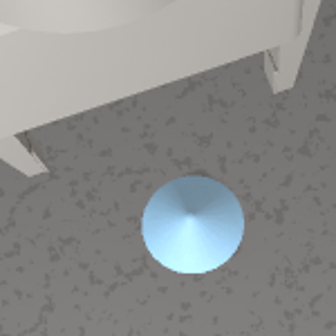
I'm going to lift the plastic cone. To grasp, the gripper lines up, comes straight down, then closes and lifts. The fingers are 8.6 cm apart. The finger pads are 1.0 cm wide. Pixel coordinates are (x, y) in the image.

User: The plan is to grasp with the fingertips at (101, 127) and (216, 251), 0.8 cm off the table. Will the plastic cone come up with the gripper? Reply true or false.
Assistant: false
